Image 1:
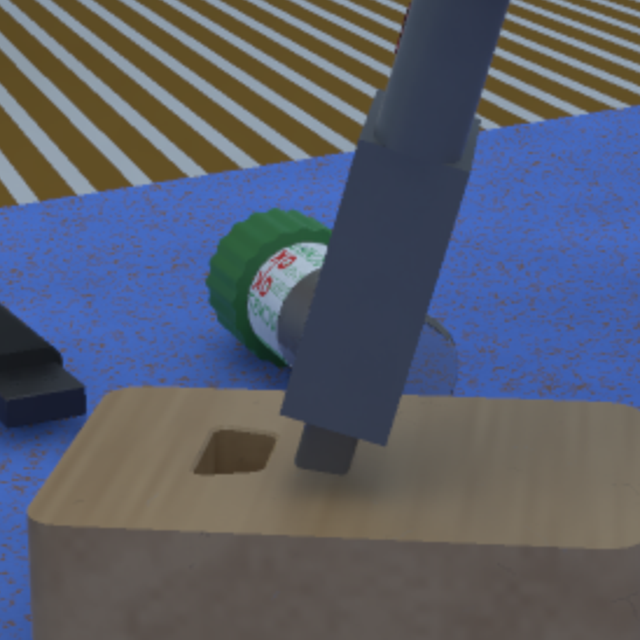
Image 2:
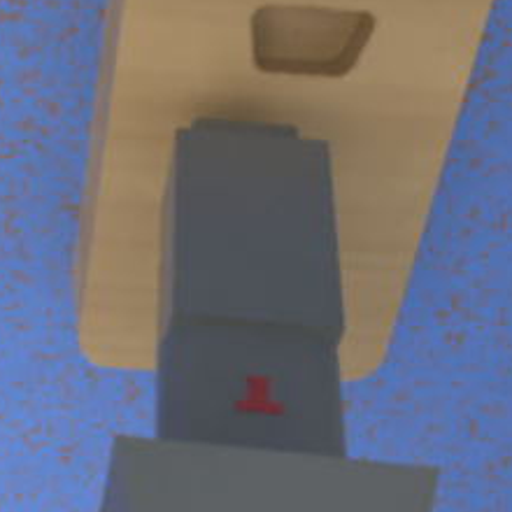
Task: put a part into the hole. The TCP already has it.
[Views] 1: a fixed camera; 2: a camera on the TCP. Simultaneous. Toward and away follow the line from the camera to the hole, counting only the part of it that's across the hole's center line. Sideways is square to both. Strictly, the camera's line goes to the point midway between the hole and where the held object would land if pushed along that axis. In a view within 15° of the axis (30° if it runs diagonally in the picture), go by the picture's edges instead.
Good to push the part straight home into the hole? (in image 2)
No. Swing the part's tail end 14° right and 10° to the near side, pivoting on its leading end. Move the part 12 mm right and 5 mm to the near side. Then guide it straight in.
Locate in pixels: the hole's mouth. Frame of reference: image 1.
[236, 450]
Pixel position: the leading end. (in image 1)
[326, 448]
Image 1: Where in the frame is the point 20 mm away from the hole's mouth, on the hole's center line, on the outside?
[233, 282]
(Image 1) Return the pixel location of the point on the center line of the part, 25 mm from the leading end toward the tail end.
[387, 246]
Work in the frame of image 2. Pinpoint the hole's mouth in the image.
[309, 43]
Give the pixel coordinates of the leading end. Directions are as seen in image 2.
[241, 141]
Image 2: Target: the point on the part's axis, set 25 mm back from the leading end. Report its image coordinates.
[244, 274]
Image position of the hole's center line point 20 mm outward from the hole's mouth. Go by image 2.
[345, 97]
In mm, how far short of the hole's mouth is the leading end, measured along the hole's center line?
3 mm
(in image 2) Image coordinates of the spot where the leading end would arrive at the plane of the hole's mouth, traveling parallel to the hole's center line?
[237, 131]
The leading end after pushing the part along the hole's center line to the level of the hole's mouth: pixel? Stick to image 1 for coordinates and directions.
[327, 476]
